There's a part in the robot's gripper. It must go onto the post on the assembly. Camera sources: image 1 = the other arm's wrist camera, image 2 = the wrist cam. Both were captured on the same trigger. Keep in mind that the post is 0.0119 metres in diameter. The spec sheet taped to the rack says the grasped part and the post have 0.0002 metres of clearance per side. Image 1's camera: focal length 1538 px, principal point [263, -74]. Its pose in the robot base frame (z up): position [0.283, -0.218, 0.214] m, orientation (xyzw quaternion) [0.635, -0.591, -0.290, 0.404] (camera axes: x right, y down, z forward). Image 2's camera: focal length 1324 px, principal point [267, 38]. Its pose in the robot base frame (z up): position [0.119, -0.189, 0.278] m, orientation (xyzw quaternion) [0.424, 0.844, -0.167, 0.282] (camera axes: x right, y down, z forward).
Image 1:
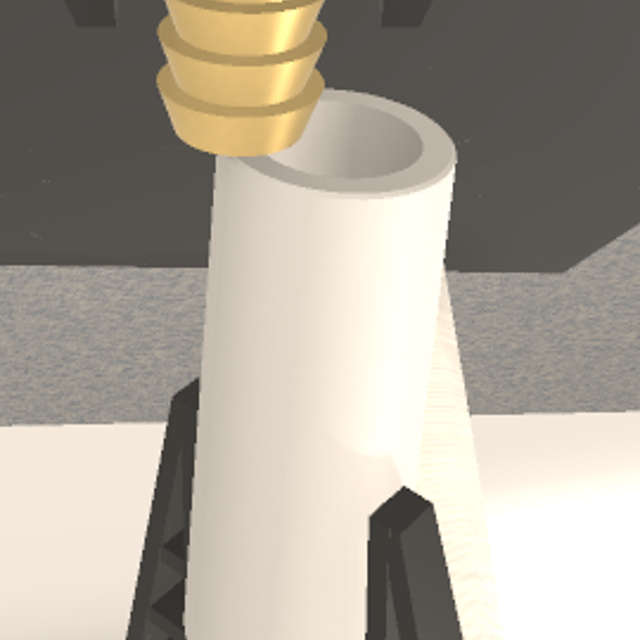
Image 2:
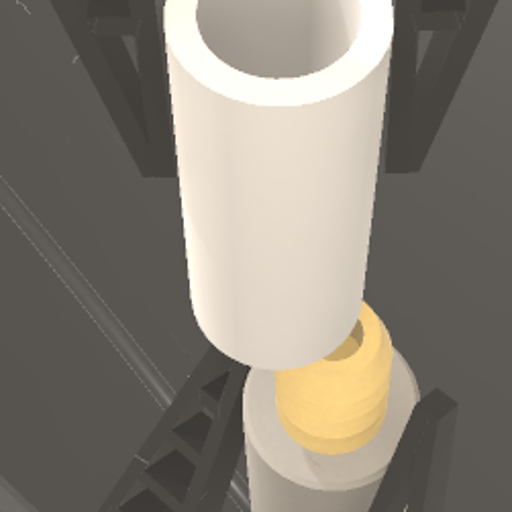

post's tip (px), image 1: [239, 126]
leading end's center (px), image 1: [337, 137]
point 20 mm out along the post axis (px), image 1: [230, 364]
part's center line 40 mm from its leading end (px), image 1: [293, 589]
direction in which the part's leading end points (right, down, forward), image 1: [0.07, -0.95, -0.32]
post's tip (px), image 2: [333, 333]
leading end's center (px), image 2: [276, 291]
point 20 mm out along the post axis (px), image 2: [336, 222]
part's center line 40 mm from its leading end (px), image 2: [278, 41]
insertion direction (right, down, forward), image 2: [0.02, 0.65, 0.76]
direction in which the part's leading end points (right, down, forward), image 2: [0.00, 0.62, 0.78]
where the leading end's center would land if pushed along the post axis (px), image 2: [277, 293]
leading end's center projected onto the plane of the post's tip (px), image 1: [337, 131]
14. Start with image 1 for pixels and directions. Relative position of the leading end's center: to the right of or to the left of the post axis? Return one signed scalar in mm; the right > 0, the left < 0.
7.1
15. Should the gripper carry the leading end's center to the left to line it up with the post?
yes
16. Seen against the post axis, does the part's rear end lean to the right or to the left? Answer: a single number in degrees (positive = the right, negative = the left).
-2
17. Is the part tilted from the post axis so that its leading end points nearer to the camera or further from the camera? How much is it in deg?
0°
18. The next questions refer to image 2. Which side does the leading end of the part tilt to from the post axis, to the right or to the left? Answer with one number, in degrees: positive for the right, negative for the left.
-1
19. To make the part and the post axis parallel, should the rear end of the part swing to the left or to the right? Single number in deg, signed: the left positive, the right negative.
1
